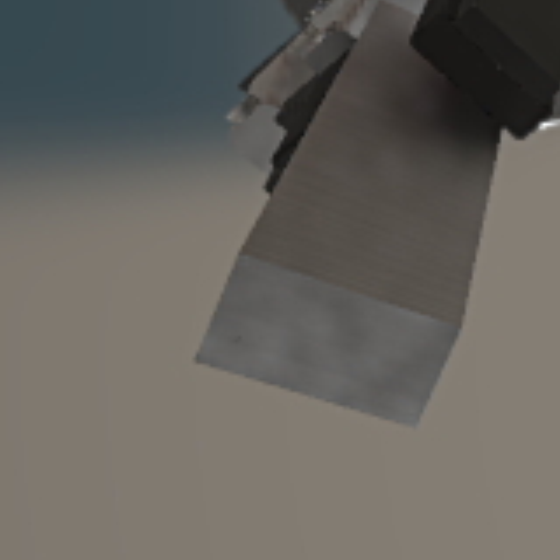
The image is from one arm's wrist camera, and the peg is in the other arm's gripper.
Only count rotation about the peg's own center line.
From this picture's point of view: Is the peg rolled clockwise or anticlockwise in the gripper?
anticlockwise
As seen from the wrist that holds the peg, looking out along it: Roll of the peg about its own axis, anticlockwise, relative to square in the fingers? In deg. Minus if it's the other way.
-22.2
